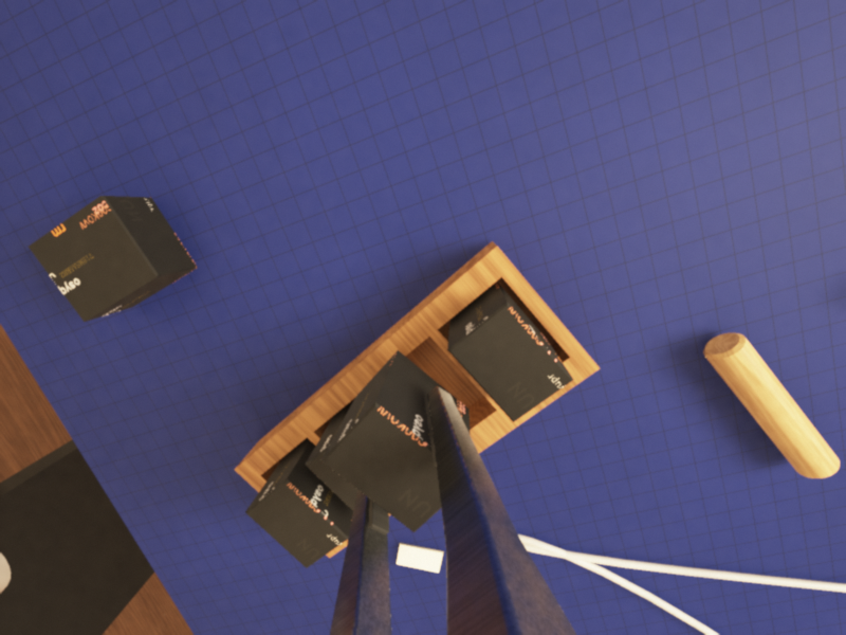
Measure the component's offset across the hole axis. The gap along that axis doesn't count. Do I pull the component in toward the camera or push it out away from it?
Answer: Push it out away from the camera, 2 mm.
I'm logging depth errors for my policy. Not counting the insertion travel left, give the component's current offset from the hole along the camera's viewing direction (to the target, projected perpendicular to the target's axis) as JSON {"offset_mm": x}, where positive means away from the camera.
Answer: {"offset_mm": -2}
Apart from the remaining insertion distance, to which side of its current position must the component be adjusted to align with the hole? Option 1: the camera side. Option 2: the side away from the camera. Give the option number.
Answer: 2
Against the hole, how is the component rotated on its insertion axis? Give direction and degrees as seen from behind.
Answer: Anticlockwise 8°
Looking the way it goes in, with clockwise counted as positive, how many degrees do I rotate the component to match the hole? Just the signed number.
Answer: +8
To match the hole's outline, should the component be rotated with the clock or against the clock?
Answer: with
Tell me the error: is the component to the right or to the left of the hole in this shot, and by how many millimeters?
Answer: To the left, 9 millimeters
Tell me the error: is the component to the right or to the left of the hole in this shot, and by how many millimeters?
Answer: To the left, 9 millimeters
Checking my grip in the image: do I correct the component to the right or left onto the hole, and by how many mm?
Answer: Right, 9 mm
